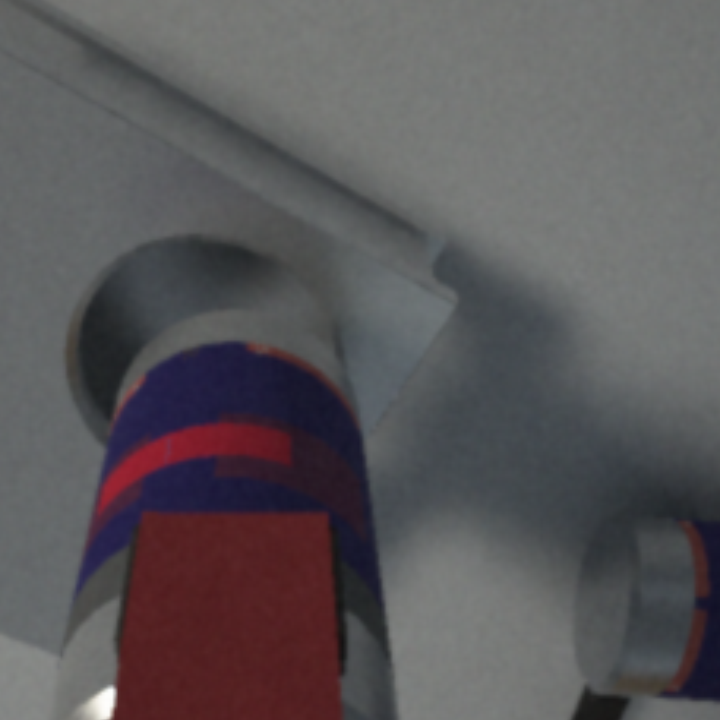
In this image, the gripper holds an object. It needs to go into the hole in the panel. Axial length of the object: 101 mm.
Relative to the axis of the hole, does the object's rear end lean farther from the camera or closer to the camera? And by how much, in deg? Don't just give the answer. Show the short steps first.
If it were straight, the object would be seen about 31° from end-on
It's seen about 29° from end-on
Its rear end leans 31 - 29 = 2° closer to the camera, so its leading end points farther from the camera
=> 2° closer
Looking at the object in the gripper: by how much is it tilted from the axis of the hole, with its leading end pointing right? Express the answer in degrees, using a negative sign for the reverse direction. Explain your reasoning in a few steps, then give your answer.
Leading end at (238,424)
20 mm back along its center line: (236,478)
If it were straight, that would be at (233,482)
The difference has a component of 2.5 px right
At about 5.46 px/mm, that's 2.5 / 5.46 = 0.5 mm
Its rear end leans asin(0.5 / 20) = 1° that way, so its leading end points left
=> -1
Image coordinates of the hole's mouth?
(206,376)
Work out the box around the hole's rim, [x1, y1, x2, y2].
[74, 245, 335, 486]
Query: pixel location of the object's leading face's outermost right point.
(347,438)
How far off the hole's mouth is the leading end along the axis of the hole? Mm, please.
18.6 mm
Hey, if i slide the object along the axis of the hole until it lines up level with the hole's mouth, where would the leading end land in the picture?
(243,377)
